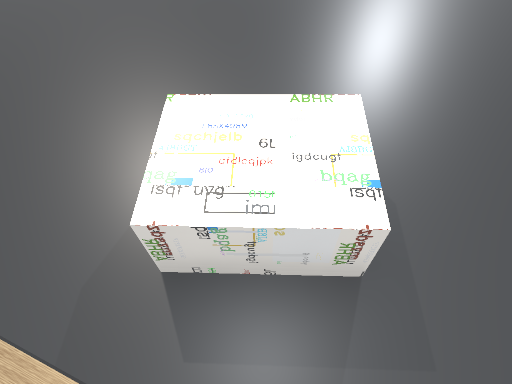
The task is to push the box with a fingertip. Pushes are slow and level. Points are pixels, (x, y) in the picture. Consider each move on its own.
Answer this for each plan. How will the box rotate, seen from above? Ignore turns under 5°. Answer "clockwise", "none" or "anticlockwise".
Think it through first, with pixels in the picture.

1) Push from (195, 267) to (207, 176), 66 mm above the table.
Center of mass: (261, 182)
Looking along the push, its line passes 35 mm left of the center of mass.
Pushing on the left turns it clockwise.
Answer: clockwise

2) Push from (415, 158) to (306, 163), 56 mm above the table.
Center of mass: (261, 182)
Looking along the push, its line passes 1 mm left of the center of mass.
That leaves almost no lever to turn it.
Answer: none

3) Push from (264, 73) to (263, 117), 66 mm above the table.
Center of mass: (261, 182)
Looking along the push, its line passes 1 mm left of the center of mass.
That leaves almost no lever to turn it.
Answer: none
